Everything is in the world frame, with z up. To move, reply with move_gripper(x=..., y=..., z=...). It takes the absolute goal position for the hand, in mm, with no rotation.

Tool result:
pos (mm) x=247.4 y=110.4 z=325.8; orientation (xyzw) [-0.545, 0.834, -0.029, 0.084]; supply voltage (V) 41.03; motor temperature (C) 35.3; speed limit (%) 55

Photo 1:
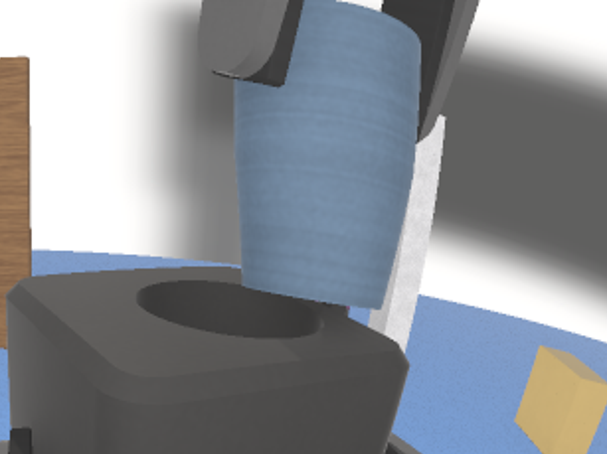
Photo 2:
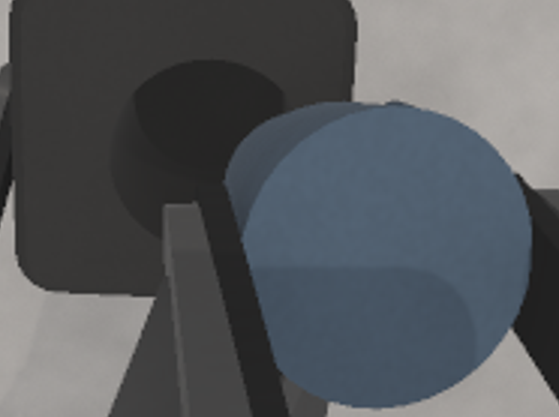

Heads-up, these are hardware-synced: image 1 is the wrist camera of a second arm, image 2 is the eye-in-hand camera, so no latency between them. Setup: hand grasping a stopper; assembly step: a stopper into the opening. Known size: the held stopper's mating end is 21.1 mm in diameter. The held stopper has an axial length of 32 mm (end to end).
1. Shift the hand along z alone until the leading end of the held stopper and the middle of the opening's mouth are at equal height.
move_gripper(x=247.4, y=110.4, z=324.1)
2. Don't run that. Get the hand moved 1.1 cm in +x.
move_gripper(x=258.4, y=110.4, z=325.8)
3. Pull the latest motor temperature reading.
35.3 C
